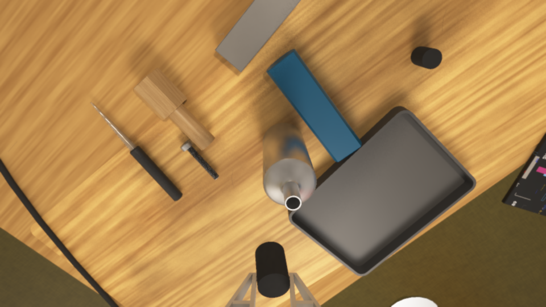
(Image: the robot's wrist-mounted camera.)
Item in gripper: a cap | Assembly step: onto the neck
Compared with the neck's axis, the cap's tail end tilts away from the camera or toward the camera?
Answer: Away
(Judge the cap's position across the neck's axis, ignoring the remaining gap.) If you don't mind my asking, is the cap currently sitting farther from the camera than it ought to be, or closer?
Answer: farther
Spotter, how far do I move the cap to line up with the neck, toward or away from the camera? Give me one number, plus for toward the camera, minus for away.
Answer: +8.4 mm
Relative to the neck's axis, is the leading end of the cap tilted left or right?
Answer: Left
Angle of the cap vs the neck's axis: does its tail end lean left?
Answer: No
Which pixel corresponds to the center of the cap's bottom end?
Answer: (269, 252)
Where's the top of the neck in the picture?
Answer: (293, 203)
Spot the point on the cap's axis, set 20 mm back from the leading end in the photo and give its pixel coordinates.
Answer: (273, 283)
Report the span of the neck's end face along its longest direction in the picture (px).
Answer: 17 px
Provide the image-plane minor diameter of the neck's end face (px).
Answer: 15 px
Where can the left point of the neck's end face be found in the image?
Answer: (284, 204)
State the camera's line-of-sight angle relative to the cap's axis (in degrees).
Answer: 42.1°
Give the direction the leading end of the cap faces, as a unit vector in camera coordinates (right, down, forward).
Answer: [-0.10, -0.43, 0.90]
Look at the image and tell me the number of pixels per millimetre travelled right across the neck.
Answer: 1.7
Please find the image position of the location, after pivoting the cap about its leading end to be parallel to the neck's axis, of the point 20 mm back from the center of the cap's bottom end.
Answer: (270, 280)
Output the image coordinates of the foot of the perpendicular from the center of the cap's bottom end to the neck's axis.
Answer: (298, 236)
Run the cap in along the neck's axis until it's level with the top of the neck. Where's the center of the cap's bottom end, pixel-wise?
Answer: (268, 217)
